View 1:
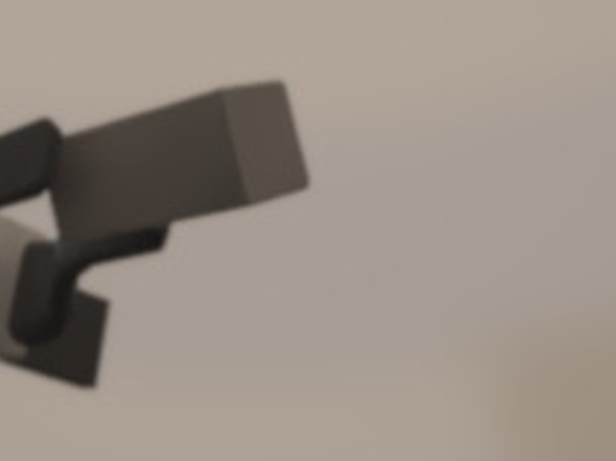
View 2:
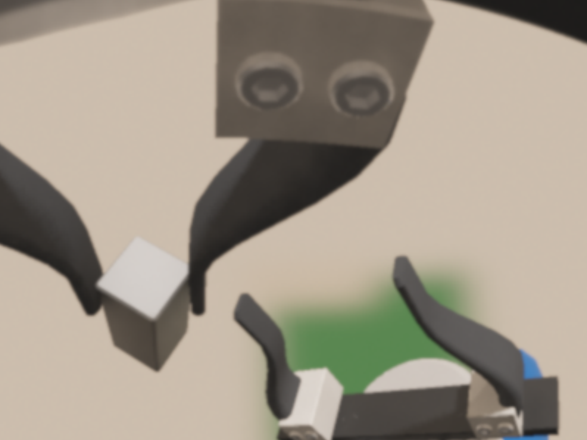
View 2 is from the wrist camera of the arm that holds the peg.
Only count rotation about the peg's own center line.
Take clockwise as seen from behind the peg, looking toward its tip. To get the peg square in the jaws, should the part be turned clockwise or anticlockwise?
anticlockwise

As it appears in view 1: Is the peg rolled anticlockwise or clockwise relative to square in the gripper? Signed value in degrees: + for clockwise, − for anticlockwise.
-31.1

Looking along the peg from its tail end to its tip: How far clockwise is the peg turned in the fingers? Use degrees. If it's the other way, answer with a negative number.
31.1

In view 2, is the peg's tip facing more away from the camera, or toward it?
away
